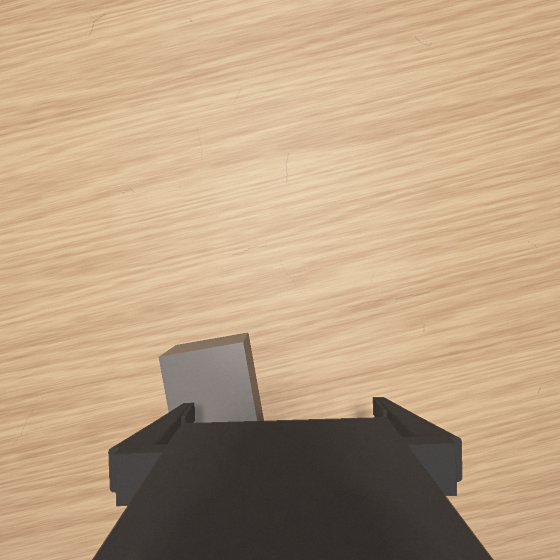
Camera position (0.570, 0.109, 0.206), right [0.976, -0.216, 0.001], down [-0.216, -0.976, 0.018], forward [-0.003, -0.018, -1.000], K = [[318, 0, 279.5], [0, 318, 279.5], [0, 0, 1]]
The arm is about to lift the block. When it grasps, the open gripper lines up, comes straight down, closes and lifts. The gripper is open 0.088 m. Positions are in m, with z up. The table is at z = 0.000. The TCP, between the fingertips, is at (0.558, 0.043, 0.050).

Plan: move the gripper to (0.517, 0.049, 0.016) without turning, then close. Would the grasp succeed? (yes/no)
yes

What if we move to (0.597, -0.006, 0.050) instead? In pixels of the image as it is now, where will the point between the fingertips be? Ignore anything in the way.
(380, 487)

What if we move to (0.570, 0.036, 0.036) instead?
(308, 405)

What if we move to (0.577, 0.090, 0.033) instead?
(299, 304)
